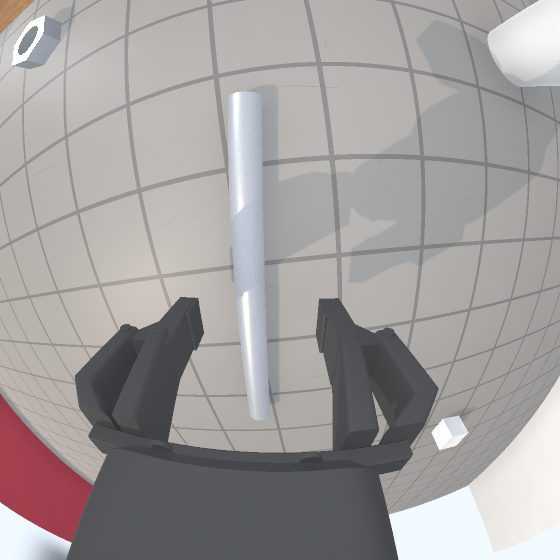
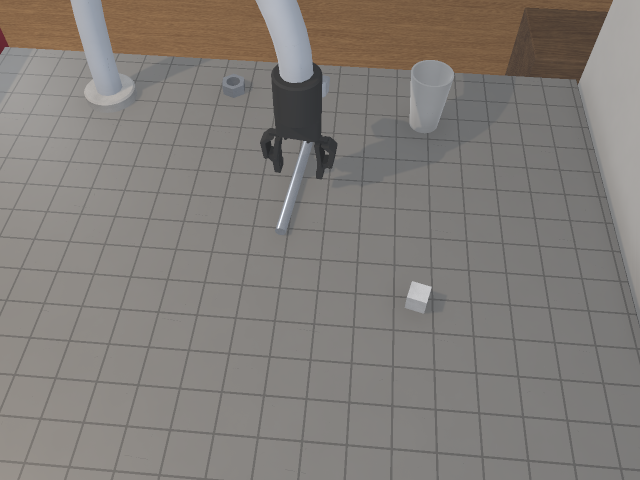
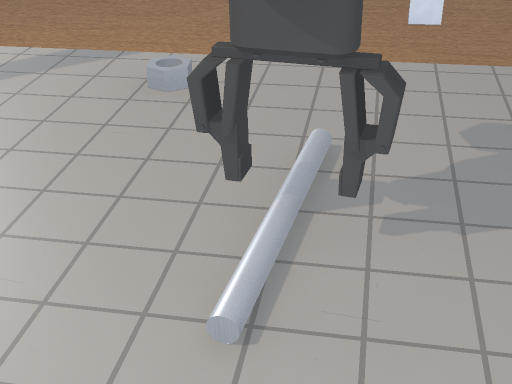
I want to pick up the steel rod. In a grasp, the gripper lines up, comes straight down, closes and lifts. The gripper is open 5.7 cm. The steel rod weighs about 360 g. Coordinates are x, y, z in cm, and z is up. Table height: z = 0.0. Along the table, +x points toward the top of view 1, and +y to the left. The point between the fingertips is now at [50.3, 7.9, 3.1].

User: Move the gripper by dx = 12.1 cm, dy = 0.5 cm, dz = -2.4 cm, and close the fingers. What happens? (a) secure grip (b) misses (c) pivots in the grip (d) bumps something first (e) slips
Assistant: b
